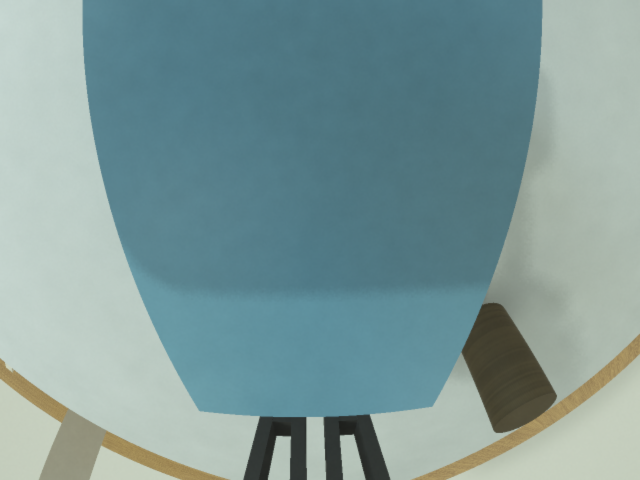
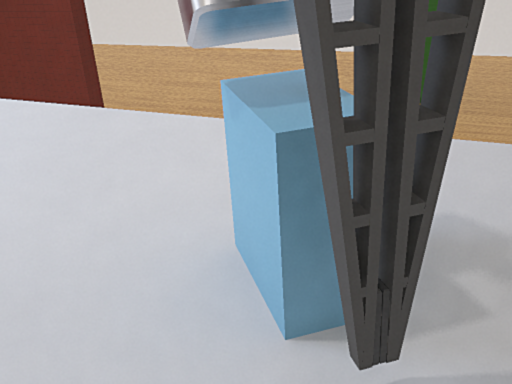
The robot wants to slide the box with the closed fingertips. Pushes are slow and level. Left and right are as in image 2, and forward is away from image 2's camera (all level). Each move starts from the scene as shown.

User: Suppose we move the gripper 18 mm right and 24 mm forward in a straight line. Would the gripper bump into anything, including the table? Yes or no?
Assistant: No

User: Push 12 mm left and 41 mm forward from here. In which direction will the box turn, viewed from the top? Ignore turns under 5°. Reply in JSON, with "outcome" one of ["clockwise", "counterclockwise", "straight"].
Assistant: {"outcome": "straight"}

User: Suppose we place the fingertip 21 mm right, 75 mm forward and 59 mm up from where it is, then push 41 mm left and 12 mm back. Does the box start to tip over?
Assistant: Yes.
